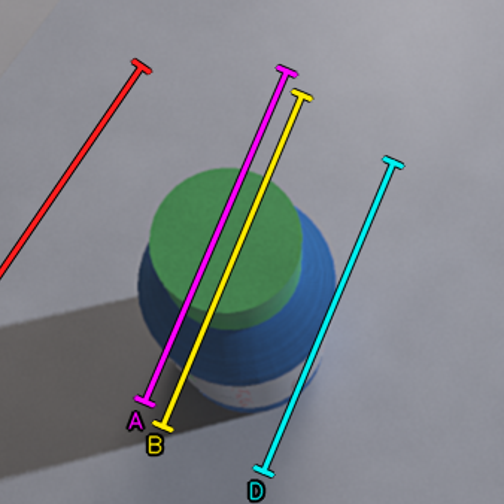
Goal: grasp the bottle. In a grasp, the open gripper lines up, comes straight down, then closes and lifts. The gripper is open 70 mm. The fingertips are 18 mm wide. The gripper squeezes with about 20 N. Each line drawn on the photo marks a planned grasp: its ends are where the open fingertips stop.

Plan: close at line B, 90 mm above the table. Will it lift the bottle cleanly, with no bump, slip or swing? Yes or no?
Yes
